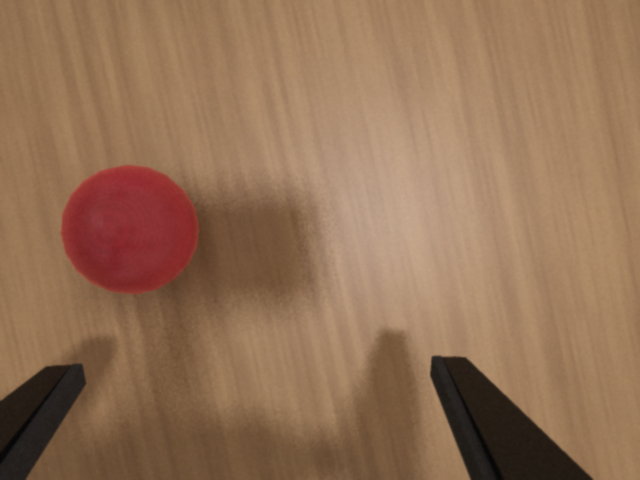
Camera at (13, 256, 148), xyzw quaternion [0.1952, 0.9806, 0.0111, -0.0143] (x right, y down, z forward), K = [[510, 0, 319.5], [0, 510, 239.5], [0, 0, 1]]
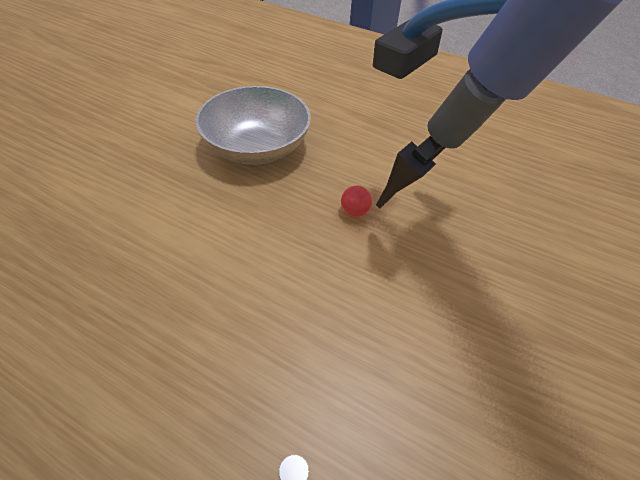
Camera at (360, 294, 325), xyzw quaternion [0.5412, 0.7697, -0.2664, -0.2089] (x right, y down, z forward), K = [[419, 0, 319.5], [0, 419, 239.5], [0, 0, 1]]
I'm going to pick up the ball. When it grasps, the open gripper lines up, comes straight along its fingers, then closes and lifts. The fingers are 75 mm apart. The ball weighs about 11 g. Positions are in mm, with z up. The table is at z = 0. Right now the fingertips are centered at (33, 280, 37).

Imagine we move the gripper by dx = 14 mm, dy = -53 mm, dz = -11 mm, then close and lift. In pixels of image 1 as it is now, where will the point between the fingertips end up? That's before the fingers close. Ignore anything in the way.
(122, 174)

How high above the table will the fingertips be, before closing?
25 mm

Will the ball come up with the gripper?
No.

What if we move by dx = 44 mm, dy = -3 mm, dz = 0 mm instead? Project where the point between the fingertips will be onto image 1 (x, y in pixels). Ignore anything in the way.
(68, 435)

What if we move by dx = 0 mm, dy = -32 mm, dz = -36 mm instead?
(227, 233)

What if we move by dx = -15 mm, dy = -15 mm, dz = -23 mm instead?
(298, 272)

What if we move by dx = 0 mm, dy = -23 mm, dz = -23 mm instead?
(232, 263)
